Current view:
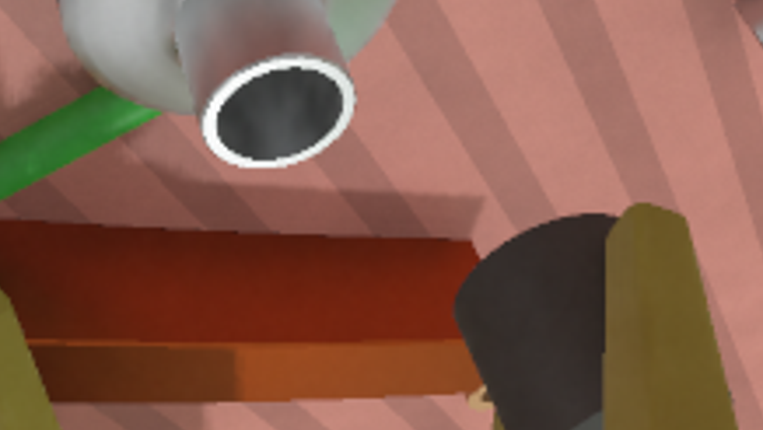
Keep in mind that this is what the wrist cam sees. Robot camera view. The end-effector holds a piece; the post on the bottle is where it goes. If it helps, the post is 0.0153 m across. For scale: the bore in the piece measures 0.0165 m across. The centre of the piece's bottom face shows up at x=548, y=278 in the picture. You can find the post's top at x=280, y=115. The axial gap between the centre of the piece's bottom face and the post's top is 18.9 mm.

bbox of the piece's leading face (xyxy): [452, 210, 640, 339]
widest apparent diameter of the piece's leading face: 203 px
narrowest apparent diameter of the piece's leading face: 103 px
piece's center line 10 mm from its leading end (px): x=590, y=362
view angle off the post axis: 48.7°
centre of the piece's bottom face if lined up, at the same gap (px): x=336, y=272
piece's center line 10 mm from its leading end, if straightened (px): x=590, y=362
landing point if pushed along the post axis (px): x=478, y=136
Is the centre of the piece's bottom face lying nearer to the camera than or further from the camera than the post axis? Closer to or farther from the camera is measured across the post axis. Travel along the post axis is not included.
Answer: further
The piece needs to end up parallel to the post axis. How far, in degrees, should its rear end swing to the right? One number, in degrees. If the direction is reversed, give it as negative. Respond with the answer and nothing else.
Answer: -0.2
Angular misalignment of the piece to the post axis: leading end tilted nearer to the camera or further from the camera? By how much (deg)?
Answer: further, 0.1°
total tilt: 0.2°
